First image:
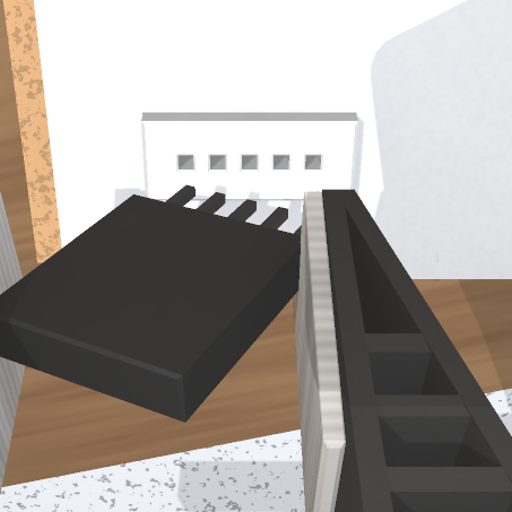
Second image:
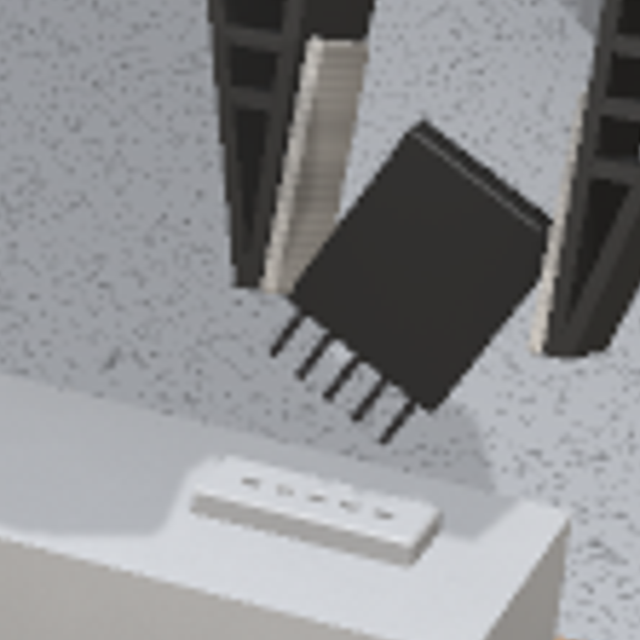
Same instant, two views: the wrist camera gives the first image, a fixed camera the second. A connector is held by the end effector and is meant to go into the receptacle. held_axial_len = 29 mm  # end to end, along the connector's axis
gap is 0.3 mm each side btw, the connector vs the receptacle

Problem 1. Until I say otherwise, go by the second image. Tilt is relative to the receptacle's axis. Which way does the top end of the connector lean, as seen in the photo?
Right
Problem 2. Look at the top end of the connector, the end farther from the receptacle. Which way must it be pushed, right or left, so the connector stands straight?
Left
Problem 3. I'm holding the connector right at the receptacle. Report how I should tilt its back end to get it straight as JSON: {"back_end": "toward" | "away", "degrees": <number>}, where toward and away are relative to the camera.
{"back_end": "away", "degrees": 5.4}
